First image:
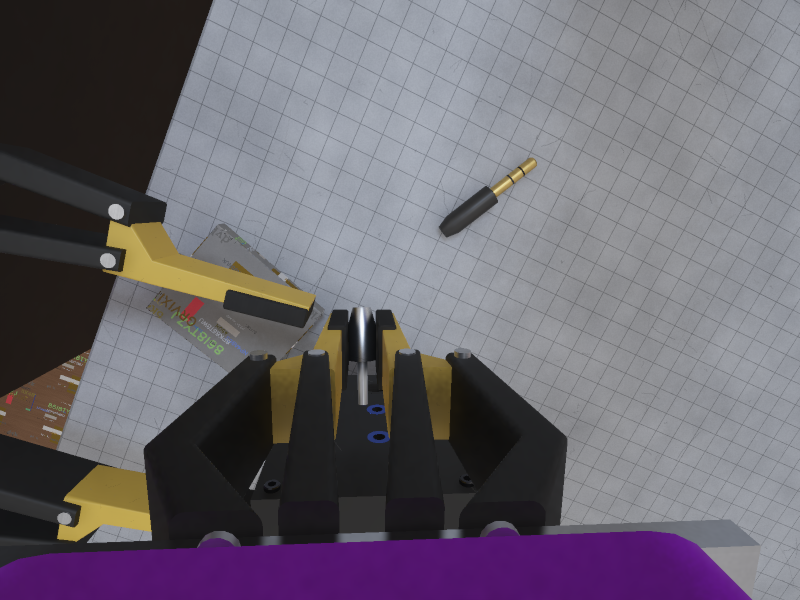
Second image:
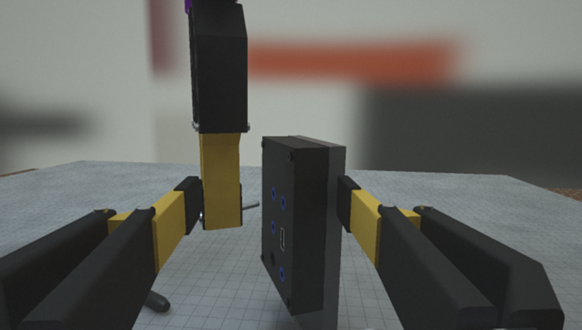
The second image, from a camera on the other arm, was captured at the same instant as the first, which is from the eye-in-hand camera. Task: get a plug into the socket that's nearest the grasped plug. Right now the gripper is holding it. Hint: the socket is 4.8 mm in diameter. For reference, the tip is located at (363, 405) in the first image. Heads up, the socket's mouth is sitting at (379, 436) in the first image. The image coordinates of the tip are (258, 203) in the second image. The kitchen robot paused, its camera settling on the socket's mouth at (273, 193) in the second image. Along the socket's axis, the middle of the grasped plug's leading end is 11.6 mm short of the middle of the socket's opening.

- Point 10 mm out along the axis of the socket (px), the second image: (259, 194)
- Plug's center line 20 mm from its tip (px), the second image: (228, 211)

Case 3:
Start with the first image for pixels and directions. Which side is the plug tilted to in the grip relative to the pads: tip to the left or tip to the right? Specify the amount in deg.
1° right
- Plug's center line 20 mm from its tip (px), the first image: (362, 354)
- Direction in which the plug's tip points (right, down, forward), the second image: [0.93, -0.23, 0.29]

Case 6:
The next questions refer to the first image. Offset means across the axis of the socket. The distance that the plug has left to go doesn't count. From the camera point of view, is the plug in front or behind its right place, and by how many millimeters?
Behind, 3.8 mm

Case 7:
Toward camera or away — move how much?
3.8 mm toward the camera.
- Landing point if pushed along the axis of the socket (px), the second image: (276, 201)
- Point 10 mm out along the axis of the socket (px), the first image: (379, 413)
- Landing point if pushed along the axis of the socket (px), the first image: (363, 432)

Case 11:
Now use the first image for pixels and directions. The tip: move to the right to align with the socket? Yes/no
Yes

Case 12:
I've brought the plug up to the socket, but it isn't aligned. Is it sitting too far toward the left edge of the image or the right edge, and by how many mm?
The left edge, 6.4 mm

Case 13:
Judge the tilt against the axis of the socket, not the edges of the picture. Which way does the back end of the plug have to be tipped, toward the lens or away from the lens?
Toward the lens

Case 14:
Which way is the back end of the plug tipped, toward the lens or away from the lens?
Away from the lens
